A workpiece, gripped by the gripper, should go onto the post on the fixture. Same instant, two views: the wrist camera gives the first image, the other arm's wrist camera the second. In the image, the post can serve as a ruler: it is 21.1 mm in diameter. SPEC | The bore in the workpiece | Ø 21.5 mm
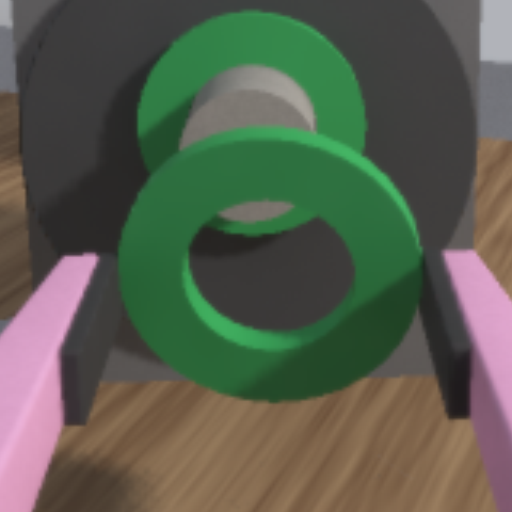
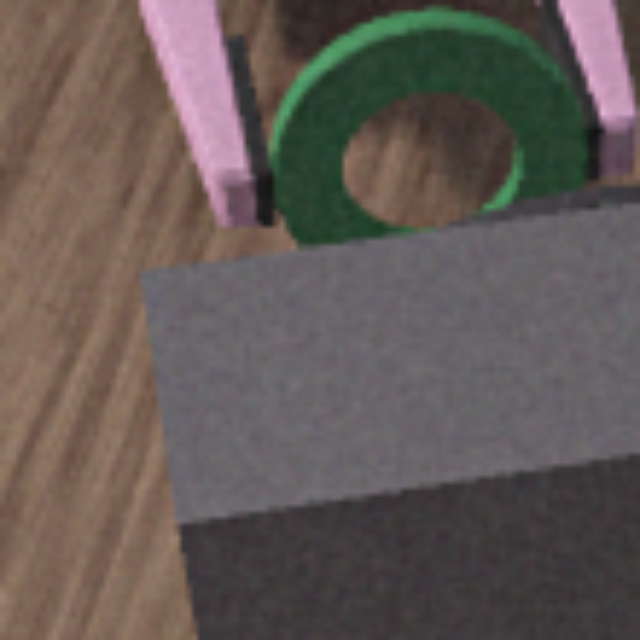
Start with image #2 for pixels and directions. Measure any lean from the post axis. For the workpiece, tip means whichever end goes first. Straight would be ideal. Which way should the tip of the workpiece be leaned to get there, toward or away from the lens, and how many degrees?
Away from the lens, 9°
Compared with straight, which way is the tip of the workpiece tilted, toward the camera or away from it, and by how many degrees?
Toward the camera, 9°
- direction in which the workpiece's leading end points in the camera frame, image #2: [0.13, 0.69, -0.71]
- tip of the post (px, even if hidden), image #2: (516, 308)
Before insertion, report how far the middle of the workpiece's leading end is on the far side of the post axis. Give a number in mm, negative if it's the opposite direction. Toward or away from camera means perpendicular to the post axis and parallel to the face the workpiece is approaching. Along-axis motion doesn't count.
3.8
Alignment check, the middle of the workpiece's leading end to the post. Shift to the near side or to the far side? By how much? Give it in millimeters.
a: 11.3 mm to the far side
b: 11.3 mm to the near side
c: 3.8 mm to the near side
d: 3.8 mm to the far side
c
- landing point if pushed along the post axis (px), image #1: (274, 186)
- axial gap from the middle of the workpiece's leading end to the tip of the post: 28.9 mm
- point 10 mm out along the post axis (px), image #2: (497, 246)
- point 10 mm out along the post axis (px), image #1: (246, 178)
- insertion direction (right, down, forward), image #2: [0.20, 0.78, -0.60]
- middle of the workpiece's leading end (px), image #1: (271, 260)
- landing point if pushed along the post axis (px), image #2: (481, 344)
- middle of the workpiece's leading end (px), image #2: (431, 172)
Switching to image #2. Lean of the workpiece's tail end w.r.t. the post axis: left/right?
right
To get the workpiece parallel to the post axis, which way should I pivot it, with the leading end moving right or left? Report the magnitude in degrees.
right, 2°
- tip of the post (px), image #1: (248, 156)
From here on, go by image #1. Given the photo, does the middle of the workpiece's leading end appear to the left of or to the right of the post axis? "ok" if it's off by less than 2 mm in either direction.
right
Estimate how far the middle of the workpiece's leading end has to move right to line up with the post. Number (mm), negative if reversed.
-4.3
